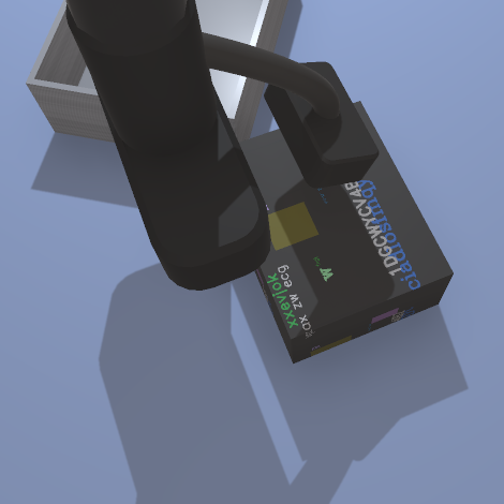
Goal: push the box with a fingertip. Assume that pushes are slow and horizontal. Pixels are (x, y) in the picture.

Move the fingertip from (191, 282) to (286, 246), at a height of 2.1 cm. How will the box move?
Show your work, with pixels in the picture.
In the picture, it goes mostly right.
The center of mass is at (327, 229).
The push's line passes through the center of mass.
Pushing right, through the center of mass, slides it with almost no turn.
Answer: It slides along with almost no turn.
